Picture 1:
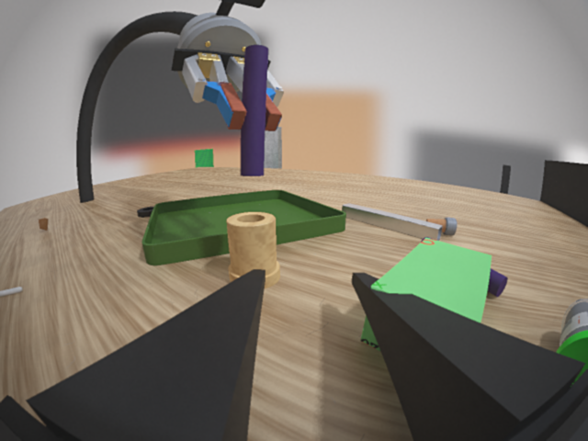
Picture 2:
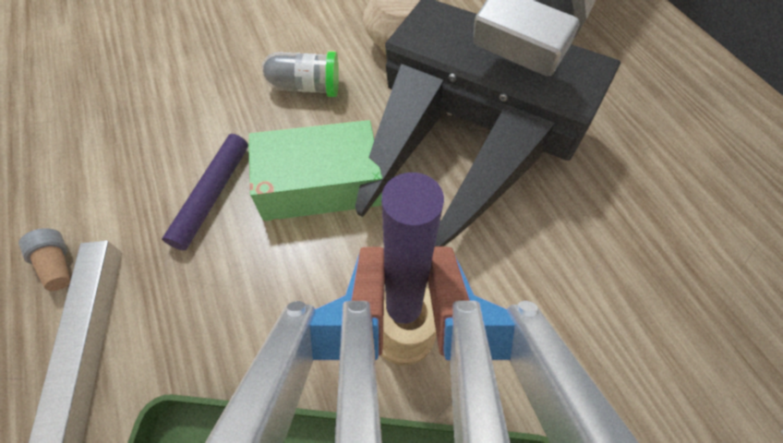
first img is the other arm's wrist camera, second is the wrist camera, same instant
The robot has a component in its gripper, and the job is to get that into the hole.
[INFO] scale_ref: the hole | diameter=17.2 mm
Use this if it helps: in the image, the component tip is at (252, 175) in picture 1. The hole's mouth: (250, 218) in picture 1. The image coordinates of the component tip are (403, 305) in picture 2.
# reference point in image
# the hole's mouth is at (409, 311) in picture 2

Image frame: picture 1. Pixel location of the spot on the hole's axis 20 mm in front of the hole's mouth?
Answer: (249, 185)
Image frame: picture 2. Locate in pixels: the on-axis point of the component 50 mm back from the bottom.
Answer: (408, 252)
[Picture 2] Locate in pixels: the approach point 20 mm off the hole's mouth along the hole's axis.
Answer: (412, 297)
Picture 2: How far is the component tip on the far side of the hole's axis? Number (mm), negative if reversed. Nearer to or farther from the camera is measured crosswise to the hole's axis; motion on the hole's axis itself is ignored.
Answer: -5.9
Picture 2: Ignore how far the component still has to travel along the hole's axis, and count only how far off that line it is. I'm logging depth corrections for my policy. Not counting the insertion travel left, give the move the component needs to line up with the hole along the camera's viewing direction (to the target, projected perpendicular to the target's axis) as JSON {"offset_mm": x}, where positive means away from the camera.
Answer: {"offset_mm": 5.9}
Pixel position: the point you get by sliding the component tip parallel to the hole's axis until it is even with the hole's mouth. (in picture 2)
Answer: (400, 322)
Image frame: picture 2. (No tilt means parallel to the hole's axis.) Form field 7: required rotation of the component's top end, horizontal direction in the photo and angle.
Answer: Right, 2°
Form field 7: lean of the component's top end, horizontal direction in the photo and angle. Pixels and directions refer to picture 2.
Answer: Left, 2°
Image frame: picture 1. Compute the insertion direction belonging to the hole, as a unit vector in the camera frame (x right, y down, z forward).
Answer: [0.00, 0.96, 0.29]
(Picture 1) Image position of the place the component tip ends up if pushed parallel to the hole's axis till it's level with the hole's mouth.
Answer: (253, 215)
